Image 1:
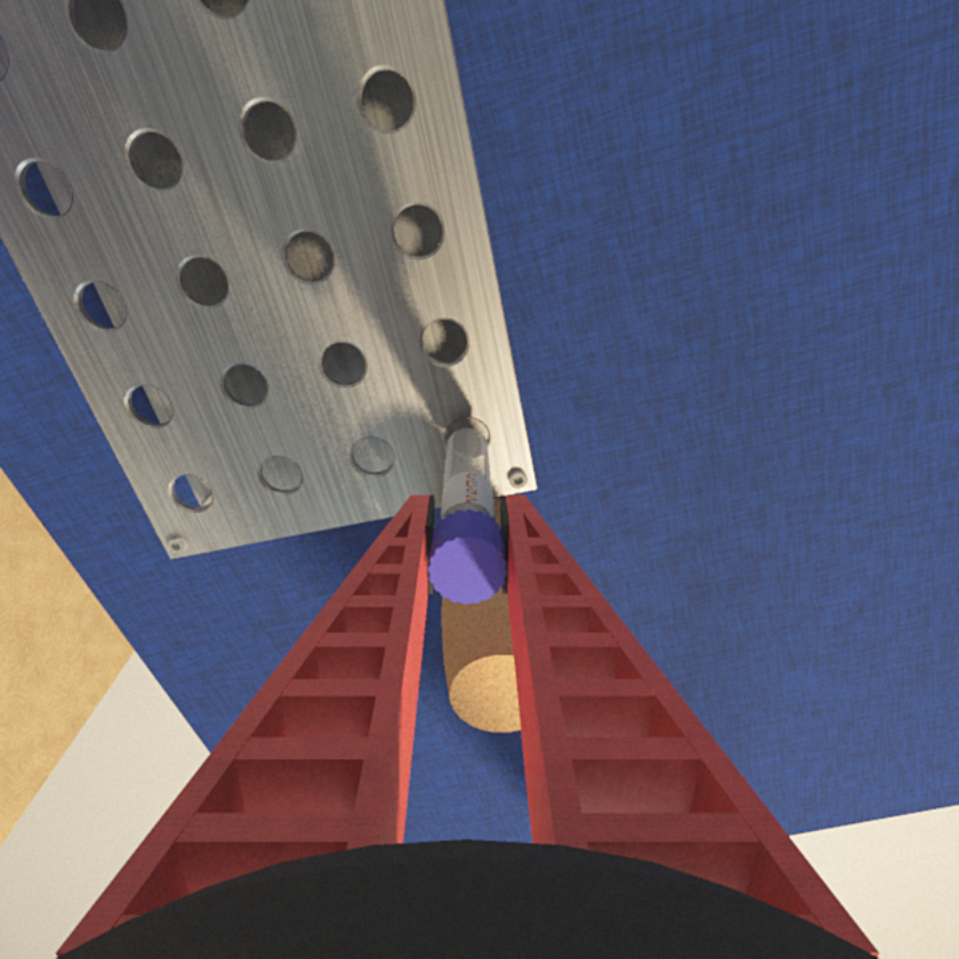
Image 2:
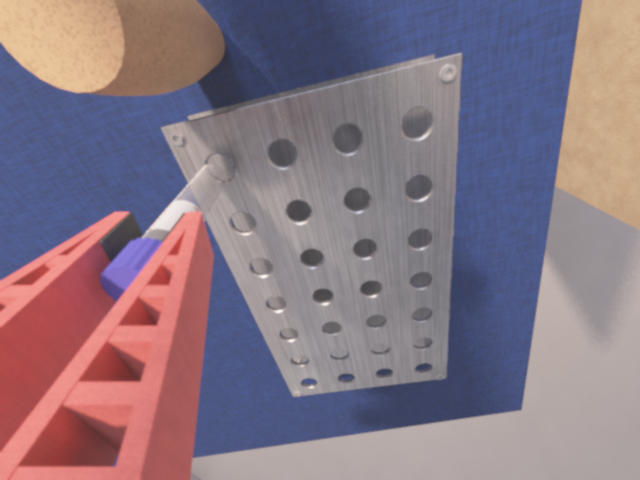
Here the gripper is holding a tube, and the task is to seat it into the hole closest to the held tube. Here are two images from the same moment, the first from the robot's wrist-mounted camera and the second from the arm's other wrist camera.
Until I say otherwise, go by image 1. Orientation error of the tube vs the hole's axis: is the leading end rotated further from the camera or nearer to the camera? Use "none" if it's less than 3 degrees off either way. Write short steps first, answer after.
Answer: If it were straight, the tube would be seen about 24° from end-on
It's seen about 20° from end-on
Its tail end leans 24 - 20 = 4° nearer to the camera, so its leading end points further from the camera
Answer: Further
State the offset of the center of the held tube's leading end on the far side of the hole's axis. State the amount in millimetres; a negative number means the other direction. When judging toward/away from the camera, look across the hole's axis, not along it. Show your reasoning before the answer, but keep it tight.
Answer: Image 1: leading end at (467, 446), hole at (467, 438)
Image 2: leading end at (214, 176), hole at (219, 168)
Let g be the gap along the axis, d the offset away from image 1's camera, and s the offset to the right in image 1
s ≈ 0.1 mm
In image 1 it looks 2.4 mm out along the axis: 0.4 g + 0.92 d = 2.4
In image 2 it looks 4.2 mm out along the axis: 0.44 g - 0.62 d + 0.66 s = 4.2
Solving: g = 8.1 mm, d = -0.9 mm
Answer: -0.9
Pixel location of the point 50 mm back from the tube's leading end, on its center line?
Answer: (467, 525)
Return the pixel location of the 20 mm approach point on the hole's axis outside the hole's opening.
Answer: (467, 466)
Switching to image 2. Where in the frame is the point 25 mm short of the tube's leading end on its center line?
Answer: (194, 203)
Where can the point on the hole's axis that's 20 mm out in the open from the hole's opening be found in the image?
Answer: (205, 184)
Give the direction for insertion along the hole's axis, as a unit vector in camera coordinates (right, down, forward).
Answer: [0.00, -0.53, 0.85]
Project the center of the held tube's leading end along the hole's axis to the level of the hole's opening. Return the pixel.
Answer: (220, 170)
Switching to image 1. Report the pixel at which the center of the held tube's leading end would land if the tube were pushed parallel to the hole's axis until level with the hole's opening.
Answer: (467, 435)
